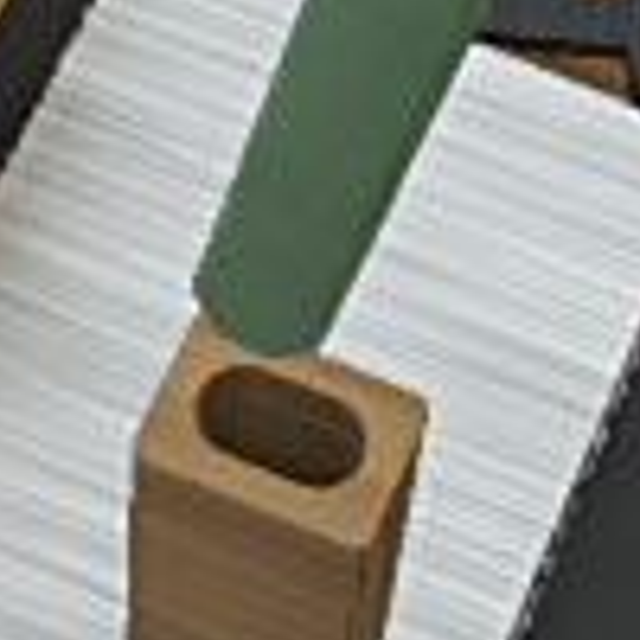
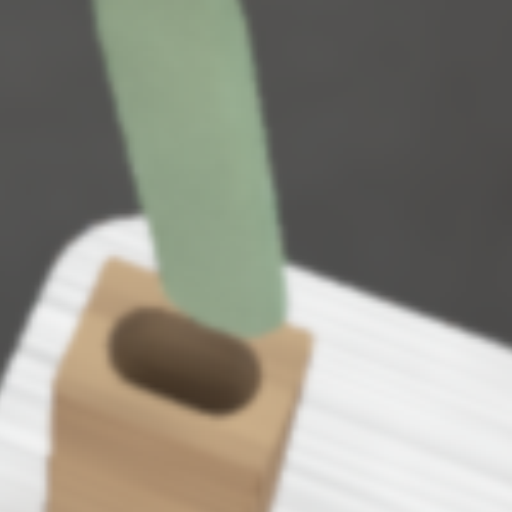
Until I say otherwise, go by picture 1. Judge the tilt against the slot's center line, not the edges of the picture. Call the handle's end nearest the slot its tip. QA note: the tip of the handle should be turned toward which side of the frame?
Right
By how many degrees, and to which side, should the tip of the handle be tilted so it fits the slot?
8° to the right
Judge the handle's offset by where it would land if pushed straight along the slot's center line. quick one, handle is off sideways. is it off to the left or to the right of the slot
to the left
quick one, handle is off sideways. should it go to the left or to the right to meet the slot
to the right
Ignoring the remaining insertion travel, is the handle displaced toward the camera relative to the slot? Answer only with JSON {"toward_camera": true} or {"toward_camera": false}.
{"toward_camera": false}
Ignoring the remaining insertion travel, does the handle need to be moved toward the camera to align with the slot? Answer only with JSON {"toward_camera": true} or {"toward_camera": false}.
{"toward_camera": true}
